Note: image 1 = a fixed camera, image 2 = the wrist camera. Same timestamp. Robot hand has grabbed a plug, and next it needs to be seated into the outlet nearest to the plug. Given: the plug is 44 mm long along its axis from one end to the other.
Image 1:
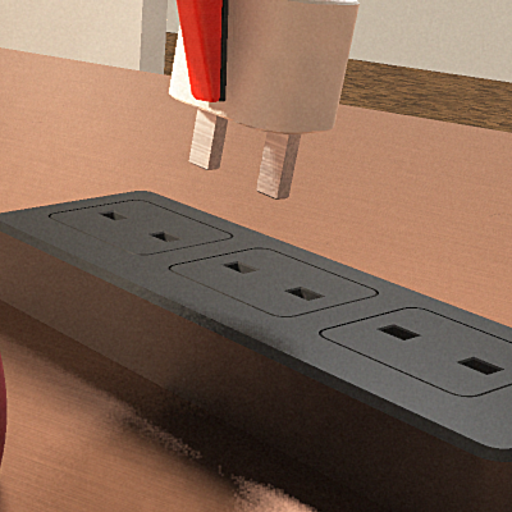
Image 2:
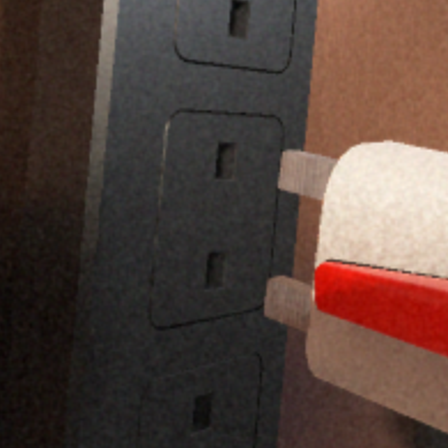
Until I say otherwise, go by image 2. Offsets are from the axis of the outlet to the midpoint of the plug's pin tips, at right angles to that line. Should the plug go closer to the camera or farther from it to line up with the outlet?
Farther
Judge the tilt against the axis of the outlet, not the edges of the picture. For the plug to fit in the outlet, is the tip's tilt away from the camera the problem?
No
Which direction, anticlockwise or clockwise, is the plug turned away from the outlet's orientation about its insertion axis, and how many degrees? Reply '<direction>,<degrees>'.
anticlockwise,3
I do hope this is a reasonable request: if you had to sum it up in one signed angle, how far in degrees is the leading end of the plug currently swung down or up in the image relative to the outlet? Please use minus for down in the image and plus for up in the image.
+3°
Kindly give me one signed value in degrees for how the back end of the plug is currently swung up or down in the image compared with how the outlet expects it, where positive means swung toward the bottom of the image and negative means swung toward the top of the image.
+3°
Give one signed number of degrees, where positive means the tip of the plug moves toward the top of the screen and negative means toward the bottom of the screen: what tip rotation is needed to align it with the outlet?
-3
